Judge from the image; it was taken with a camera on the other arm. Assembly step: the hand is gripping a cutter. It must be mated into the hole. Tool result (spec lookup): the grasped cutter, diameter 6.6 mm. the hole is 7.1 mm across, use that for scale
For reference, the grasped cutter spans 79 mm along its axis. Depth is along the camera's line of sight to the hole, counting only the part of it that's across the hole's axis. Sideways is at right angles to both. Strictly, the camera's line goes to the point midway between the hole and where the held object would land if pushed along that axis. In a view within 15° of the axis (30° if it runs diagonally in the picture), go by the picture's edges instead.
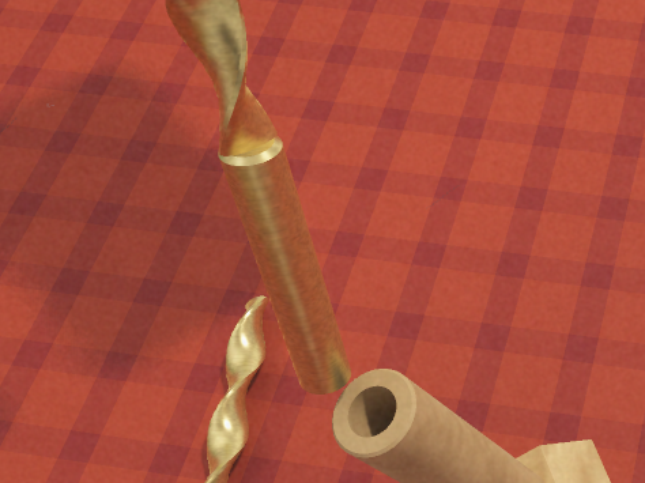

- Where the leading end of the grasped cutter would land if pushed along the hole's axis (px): (337, 386)
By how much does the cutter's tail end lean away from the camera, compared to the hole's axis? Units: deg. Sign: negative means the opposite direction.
-1
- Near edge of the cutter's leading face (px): (340, 388)
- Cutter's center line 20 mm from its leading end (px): (286, 258)
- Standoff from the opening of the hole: 2.4 mm
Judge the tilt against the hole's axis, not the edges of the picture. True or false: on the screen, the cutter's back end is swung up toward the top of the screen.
True
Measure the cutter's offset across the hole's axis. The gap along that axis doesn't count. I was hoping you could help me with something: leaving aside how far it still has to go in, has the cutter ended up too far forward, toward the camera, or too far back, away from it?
back
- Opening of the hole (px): (372, 411)
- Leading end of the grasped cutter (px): (326, 379)
